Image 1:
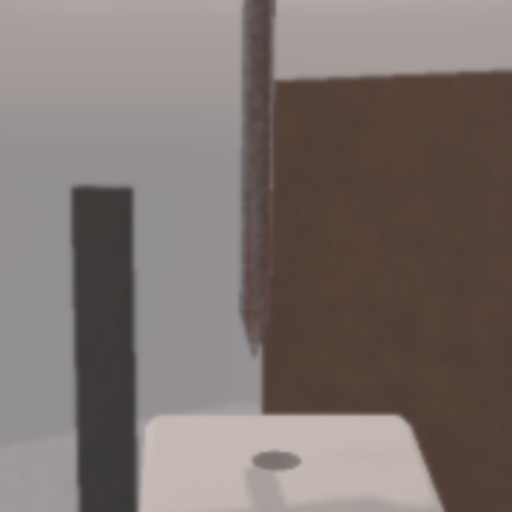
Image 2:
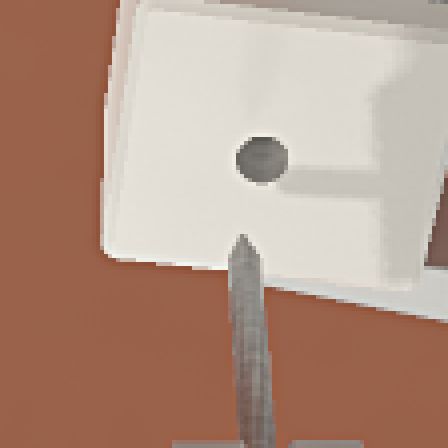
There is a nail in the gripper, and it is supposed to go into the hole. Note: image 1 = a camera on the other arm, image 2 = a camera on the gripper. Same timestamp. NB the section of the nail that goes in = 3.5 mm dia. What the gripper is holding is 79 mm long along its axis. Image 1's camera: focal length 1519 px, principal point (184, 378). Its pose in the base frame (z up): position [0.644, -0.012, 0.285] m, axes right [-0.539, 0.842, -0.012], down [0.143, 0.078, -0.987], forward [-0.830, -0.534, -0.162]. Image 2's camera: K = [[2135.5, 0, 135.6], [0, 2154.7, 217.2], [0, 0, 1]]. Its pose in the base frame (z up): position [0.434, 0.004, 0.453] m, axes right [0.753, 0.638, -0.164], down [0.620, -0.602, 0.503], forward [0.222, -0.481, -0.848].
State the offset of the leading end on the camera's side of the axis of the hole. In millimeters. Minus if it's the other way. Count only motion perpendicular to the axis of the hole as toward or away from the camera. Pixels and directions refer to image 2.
-2
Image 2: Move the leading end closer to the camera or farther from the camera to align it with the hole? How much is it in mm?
2 mm closer
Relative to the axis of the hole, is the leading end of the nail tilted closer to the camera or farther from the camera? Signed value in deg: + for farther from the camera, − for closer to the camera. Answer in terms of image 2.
0
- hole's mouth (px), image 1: (276, 460)
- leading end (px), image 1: (254, 357)
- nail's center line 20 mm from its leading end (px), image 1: (256, 185)
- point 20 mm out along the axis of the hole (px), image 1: (279, 295)
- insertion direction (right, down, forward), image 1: [0.00, 0.95, 0.33]
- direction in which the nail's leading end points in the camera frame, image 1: [0.00, 0.95, 0.32]
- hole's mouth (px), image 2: (262, 159)
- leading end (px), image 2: (242, 235)
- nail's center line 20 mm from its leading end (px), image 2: (250, 343)
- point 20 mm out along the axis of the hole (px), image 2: (273, 257)
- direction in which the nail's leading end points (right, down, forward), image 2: [0.00, -0.52, 0.85]
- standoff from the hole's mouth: 12 mm
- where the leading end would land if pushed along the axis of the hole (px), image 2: (237, 178)
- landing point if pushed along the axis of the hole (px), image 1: (252, 453)
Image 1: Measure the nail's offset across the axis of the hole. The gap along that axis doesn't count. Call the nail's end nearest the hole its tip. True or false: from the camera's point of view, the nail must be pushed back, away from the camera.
False
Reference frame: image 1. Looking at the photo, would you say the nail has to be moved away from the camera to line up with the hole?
No
